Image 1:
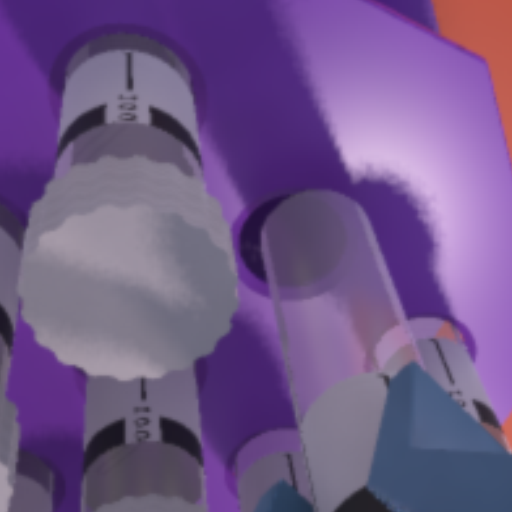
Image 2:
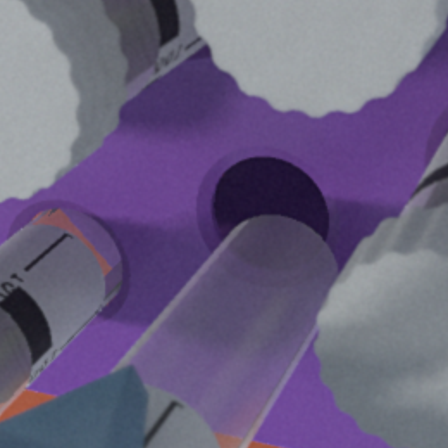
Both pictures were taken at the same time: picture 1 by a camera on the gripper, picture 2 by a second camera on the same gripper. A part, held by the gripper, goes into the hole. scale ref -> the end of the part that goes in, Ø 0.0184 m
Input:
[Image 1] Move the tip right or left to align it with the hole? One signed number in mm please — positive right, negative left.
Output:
-4.0
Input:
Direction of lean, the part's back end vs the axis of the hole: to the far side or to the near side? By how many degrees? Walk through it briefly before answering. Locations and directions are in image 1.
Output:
Tip at [316, 236]
50 mm back along its center line: [372, 430]
If it were straight, that would be at [372, 430]
The difference has a component of 0.0 px to the near side
At about 5.75 px/mm, that's 0.0 / 5.75 = 0.0 mm
Its back end leans asin(0.0 / 50) = 0° that way
Answer: 0°
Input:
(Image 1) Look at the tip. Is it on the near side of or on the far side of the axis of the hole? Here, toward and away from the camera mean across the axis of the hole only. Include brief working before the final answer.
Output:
Image 1: tip at [316, 236], hole at [294, 246]
Image 2: tip at [280, 270], hole at [266, 219]
Let g be the gap along the axis, d the offset away from image 1's camera, and s the offset to the right in image 1
s ≈ 4.0 mm
In image 1 it looks -0.8 mm out along the axis: 0.52 g + 0.86 d - 0.02 s = -0.8
In image 2 it looks 6.4 mm across the axis (right is positive): -0.89 d + 0.45 s = 6.4
Solving: g = 7.2 mm, d = -5.2 mm
Answer: near side
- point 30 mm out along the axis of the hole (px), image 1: [319, 346]
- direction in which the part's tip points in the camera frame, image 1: [-0.28, -0.58, 0.76]
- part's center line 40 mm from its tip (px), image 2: [179, 410]
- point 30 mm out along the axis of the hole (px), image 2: [194, 306]
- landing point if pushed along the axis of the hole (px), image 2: [294, 251]
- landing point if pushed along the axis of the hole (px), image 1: [310, 215]
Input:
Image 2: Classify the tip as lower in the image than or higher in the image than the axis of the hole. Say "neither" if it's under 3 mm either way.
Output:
lower
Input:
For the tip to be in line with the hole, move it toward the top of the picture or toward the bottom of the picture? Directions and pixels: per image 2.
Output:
up
